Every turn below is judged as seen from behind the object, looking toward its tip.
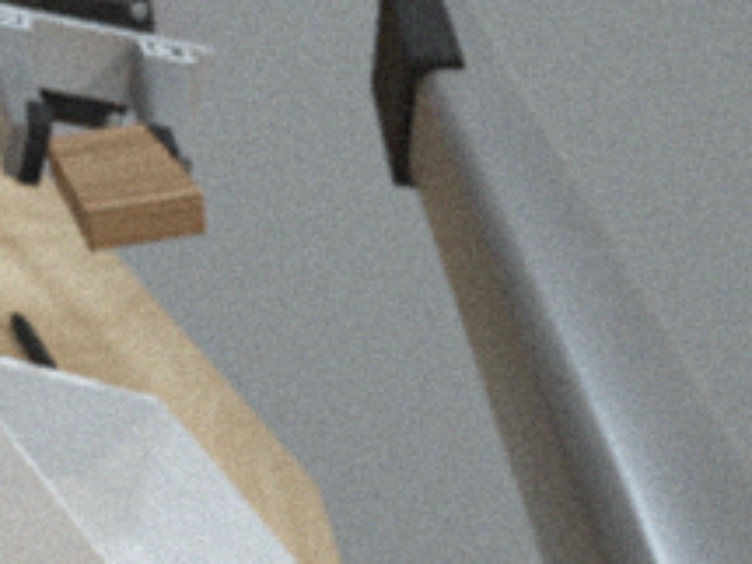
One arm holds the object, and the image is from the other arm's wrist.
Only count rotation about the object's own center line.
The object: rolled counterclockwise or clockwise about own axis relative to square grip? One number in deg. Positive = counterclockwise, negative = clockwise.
-19
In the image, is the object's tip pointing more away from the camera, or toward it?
toward
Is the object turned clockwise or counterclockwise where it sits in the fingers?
clockwise
